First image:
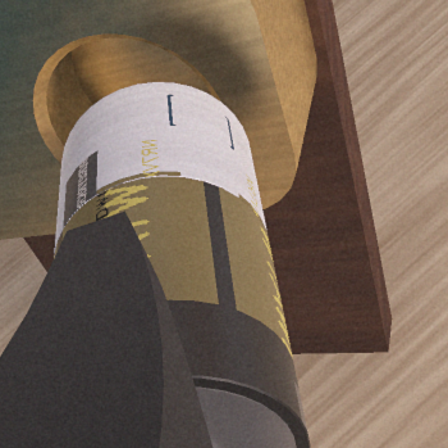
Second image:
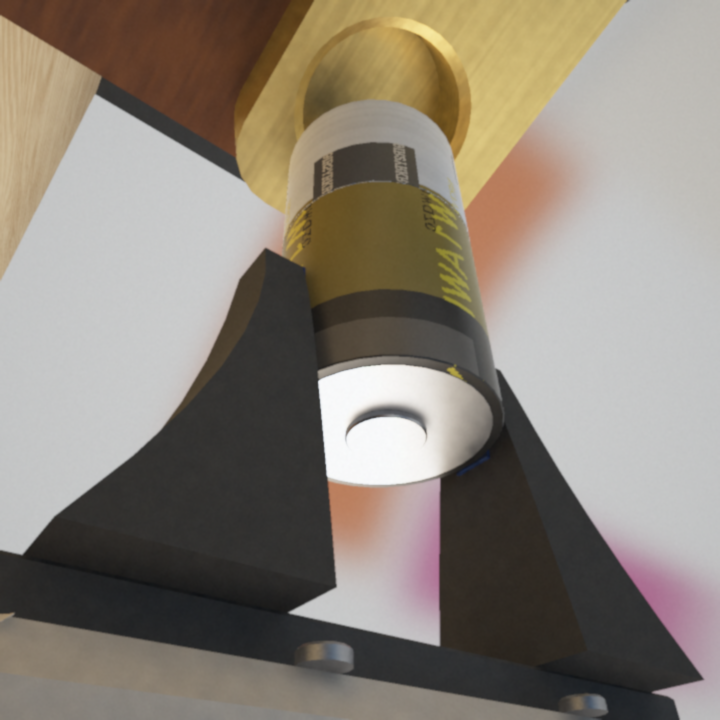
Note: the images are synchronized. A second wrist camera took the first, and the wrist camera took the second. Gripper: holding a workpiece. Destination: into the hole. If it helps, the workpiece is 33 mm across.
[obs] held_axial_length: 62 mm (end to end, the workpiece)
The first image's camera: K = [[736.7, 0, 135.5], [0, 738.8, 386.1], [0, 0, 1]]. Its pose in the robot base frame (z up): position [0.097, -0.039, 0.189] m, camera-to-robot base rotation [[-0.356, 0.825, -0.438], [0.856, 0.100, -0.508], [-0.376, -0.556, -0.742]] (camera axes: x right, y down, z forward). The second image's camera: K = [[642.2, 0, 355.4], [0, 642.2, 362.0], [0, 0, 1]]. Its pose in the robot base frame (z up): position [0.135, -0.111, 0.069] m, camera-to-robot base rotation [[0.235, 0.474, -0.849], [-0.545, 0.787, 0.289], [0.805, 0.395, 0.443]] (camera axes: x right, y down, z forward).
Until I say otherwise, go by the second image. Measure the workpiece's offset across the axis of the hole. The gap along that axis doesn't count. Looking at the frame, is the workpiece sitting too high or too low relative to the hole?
Too low

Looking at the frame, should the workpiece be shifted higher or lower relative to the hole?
Higher

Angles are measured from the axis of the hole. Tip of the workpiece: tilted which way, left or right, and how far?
8° to the right

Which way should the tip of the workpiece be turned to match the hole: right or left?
Left

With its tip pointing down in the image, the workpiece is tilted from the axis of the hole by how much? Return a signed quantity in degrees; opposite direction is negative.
-16
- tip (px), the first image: (156, 171)
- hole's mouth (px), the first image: (129, 128)
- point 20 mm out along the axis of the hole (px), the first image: (100, 203)
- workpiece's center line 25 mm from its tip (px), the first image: (162, 267)
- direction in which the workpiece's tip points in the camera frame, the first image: [-0.02, -0.77, 0.64]
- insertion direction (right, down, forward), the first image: [0.25, -0.83, 0.49]
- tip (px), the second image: (371, 176)
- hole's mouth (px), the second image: (384, 118)
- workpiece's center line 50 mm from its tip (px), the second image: (382, 371)
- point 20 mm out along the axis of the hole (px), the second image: (406, 145)
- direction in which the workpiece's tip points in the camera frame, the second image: [-0.02, -0.77, 0.64]
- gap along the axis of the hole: 13.7 mm
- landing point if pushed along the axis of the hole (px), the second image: (359, 156)
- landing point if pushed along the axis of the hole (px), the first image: (174, 120)
